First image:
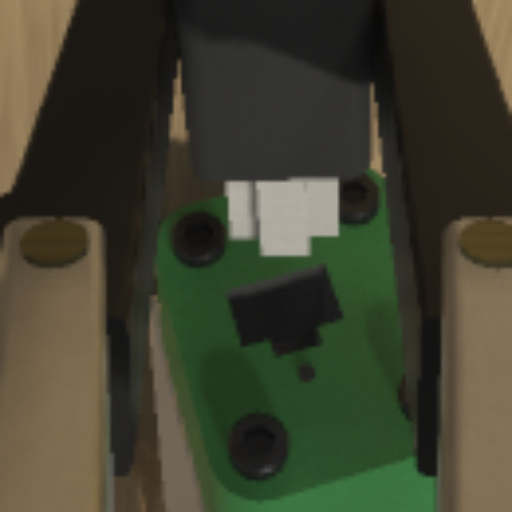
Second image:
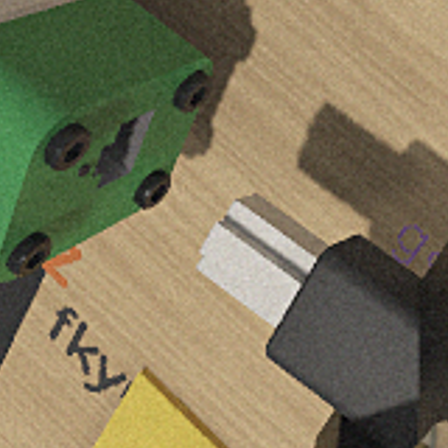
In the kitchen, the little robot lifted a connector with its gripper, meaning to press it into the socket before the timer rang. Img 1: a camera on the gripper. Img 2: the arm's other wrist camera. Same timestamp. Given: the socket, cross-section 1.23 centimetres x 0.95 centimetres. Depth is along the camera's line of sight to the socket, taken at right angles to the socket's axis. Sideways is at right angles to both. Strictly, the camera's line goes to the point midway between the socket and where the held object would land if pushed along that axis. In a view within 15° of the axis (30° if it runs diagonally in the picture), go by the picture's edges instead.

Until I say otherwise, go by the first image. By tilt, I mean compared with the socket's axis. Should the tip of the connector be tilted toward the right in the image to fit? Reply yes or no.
no

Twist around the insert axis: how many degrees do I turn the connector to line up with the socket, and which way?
17°, counterclockwise

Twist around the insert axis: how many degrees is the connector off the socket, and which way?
17°, clockwise

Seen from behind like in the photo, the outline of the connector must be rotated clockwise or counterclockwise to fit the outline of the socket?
counterclockwise
